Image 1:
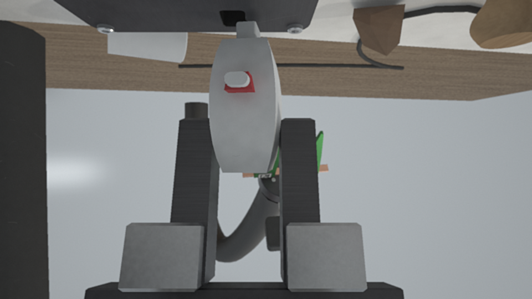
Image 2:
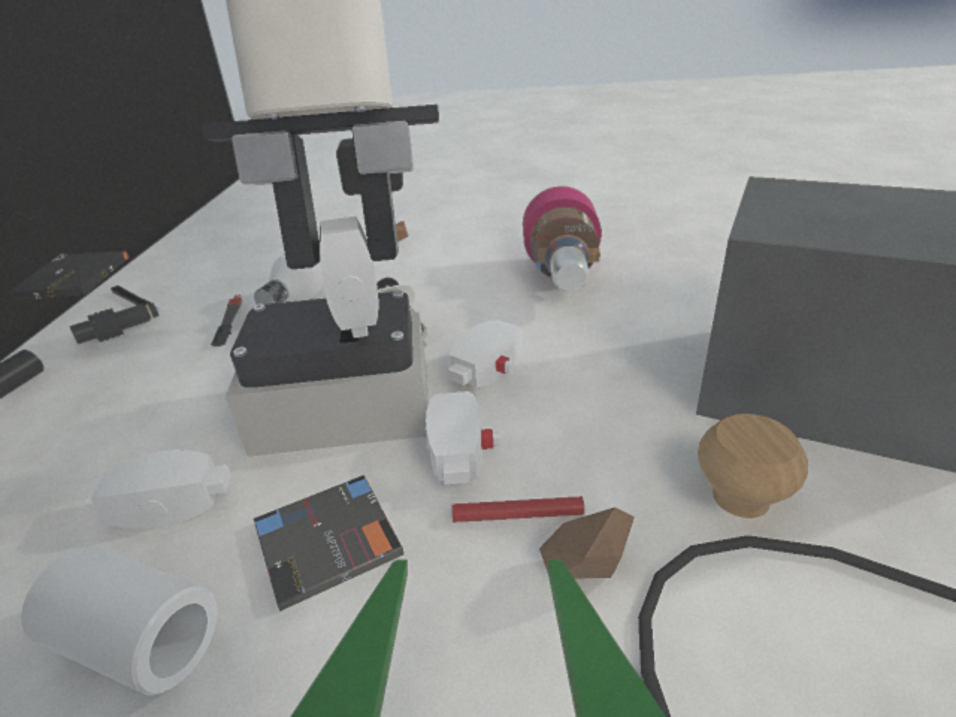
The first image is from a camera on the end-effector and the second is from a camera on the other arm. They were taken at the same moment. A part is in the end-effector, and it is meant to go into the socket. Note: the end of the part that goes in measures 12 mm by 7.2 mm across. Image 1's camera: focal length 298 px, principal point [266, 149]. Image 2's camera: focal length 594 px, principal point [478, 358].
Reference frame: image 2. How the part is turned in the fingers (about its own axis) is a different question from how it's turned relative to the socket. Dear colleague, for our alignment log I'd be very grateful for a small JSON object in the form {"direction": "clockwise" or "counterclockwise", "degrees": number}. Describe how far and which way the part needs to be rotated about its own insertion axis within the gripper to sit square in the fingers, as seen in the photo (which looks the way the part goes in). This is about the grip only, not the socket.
{"direction": "clockwise", "degrees": 8}
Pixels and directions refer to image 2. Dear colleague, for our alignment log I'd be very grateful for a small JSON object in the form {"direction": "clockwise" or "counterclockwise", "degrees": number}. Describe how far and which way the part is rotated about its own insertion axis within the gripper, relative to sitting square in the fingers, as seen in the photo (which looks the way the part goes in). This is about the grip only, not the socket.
{"direction": "counterclockwise", "degrees": 8}
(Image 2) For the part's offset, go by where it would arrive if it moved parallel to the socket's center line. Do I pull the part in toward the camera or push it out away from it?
Push it out away from the camera, 2.7 mm.
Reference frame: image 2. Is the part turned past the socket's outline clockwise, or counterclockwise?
counterclockwise
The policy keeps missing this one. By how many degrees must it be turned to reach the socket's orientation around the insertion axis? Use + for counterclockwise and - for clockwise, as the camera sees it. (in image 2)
-8°
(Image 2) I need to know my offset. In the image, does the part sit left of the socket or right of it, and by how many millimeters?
Right of it, 5.2 mm
